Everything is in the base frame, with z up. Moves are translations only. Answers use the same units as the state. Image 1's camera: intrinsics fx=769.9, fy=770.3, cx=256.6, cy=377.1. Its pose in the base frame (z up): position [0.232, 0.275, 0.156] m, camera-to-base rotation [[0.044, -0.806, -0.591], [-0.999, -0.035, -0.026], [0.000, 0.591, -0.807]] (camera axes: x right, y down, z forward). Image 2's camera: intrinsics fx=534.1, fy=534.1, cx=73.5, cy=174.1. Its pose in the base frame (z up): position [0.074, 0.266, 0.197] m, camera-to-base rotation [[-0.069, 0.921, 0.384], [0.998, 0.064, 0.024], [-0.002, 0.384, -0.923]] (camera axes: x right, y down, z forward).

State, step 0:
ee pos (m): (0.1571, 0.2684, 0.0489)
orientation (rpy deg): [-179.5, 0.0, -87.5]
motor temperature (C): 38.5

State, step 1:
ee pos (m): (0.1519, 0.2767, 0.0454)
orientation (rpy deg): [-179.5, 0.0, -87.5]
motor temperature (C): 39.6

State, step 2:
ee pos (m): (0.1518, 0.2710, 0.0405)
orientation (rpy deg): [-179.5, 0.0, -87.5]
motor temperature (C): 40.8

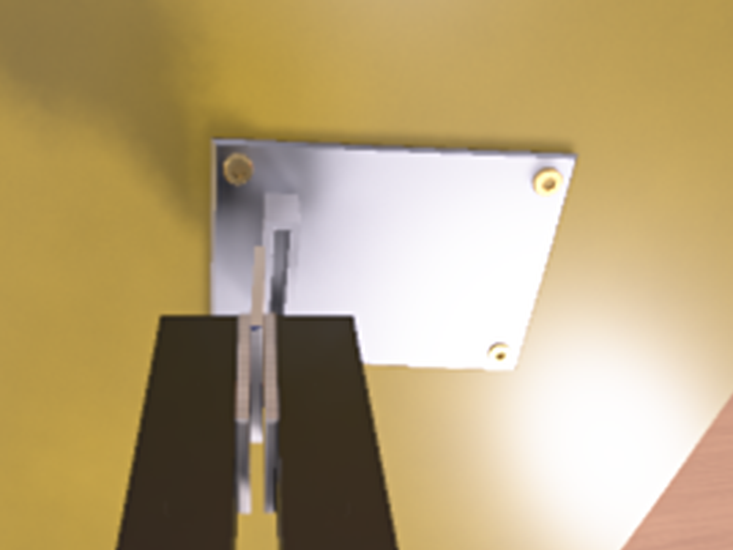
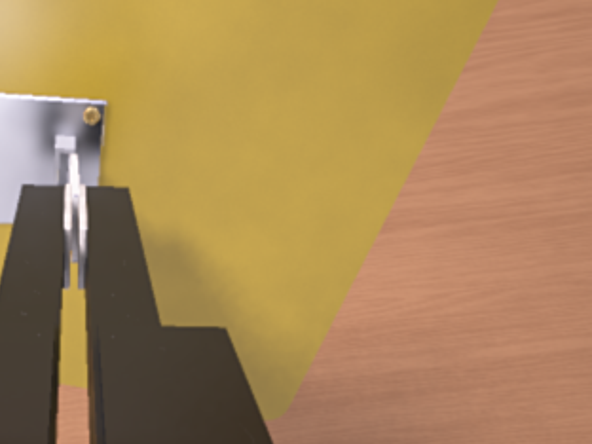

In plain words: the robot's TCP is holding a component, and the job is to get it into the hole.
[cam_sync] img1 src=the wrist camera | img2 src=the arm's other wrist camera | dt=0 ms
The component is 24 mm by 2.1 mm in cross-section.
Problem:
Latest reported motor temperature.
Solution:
40.8 C
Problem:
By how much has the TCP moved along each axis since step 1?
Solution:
(-0.0001, -0.0057, -0.0049)
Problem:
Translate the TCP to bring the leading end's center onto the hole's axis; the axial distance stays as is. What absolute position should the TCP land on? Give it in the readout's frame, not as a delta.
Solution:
(0.1536, 0.2672, 0.0405)
